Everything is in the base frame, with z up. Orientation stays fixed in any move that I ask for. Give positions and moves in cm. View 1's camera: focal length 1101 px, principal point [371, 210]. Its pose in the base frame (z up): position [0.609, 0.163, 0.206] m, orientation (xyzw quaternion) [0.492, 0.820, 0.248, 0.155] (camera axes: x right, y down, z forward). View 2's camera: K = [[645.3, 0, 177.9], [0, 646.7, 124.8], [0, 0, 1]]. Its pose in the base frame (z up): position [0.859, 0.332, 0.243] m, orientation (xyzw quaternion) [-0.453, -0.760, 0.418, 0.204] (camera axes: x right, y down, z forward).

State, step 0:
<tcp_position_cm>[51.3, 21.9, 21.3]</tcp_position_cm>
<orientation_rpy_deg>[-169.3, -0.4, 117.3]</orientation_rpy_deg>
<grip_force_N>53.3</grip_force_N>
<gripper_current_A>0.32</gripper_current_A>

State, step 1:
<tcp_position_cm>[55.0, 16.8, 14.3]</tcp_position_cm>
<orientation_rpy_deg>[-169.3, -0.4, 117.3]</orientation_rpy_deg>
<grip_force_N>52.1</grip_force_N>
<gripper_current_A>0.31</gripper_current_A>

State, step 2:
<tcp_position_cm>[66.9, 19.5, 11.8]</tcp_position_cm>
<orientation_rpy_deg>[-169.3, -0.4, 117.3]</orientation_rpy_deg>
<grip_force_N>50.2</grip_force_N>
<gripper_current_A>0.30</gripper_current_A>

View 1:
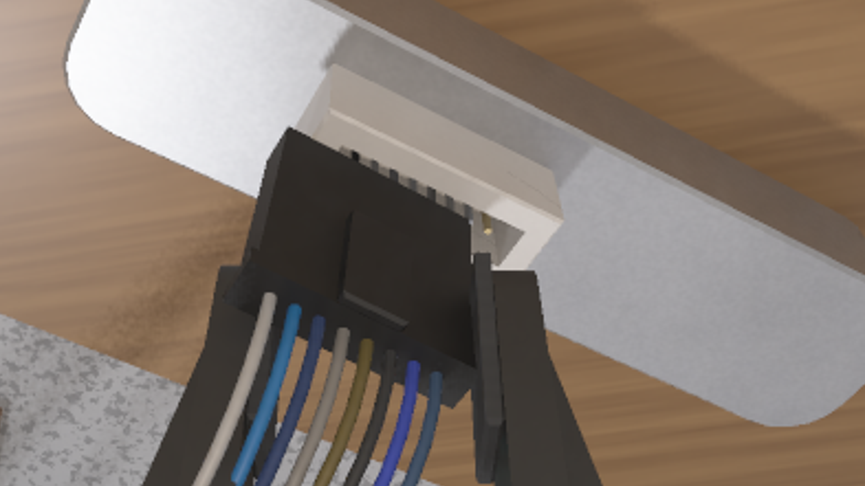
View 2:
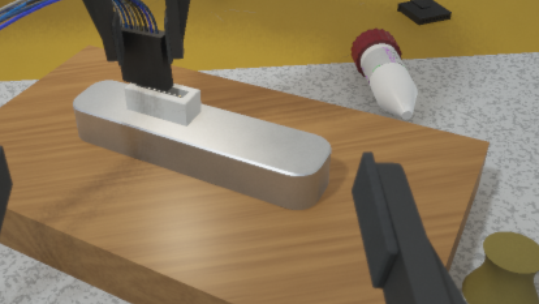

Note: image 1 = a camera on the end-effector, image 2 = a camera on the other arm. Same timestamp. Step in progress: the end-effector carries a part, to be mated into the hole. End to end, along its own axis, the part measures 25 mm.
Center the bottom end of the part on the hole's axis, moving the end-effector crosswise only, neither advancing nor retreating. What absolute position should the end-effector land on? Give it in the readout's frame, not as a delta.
[66.9, 20.2, 11.8]
